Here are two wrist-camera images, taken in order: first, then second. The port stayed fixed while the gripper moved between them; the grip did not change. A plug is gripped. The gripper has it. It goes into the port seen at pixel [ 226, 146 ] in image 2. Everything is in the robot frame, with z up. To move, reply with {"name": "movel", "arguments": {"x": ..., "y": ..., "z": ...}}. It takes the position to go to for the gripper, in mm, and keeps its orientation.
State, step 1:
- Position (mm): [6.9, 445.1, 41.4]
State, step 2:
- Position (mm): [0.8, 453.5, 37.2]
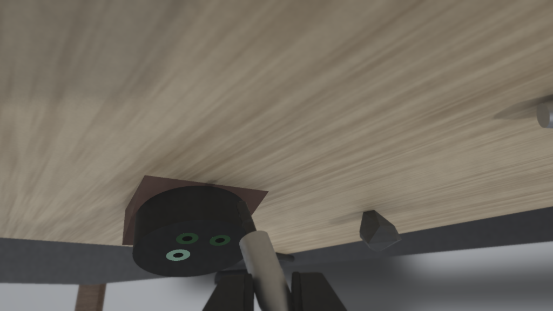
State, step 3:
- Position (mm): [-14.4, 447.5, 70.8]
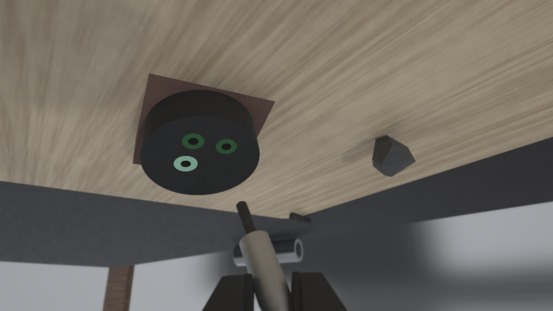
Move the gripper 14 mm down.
{"name": "movel", "arguments": {"x": -14.4, "y": 447.5, "z": 56.8}}
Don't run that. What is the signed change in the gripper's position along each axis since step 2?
[-15.2, -6.0, 33.6]
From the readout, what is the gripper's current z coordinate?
70.8 mm
